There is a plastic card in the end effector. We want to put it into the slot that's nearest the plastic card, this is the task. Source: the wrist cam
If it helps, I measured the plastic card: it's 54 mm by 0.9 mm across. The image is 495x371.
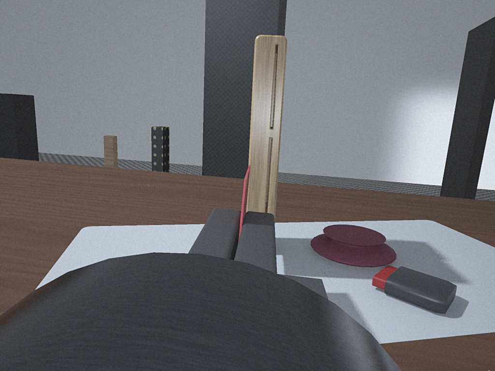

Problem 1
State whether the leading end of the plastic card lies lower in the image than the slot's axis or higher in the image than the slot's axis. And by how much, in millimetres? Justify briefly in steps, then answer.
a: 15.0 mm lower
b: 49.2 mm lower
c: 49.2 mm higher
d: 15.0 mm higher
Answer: Tip at [245, 205], slot at [268, 176]
Gap along the axis ≈ 23.7 mm
Pushed straight in, it lands at [248, 197]
Its miss has a component of 20.4 px down in the image
Scale that way ≈ 1.36 px/mm
Offset = 20.4 / 1.36 = 15.0 mm
Final answer: a
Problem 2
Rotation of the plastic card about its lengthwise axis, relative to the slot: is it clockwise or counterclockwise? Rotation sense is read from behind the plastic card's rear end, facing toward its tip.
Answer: clockwise
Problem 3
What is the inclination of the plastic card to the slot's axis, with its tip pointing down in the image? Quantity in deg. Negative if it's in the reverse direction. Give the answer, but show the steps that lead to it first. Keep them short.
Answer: Tip at [245, 205]
50 mm back along its center line: [242, 223]
If it were straight, that would be at [239, 231]
The difference has a component of 7.6 px up in the image
At about 1.86 px/mm, that's 7.6 / 1.86 = 4.1 mm
Its rear end leans asin(4.1 / 50) = 5° that way, so its tip points down in the image
Final answer: +5
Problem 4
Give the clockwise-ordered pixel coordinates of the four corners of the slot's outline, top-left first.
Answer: [269, 139], [272, 139], [267, 212], [265, 212]
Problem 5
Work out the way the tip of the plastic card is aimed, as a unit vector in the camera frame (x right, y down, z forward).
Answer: [0.03, -0.13, 0.99]
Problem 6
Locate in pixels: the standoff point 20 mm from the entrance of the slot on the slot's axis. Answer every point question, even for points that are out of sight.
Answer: [268, 182]
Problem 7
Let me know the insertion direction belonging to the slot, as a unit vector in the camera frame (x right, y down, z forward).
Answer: [0.07, -0.21, 0.98]
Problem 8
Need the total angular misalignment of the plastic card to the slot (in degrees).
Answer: 5 deg
